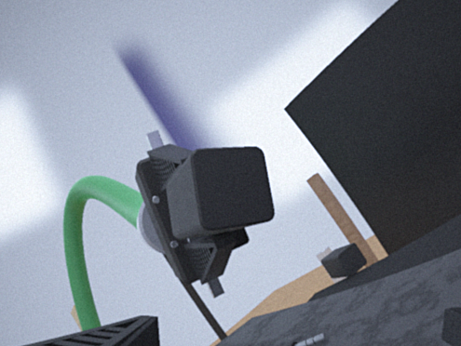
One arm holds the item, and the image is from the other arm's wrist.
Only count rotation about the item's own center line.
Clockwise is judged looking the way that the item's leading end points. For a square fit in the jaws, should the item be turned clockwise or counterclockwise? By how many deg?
14° clockwise
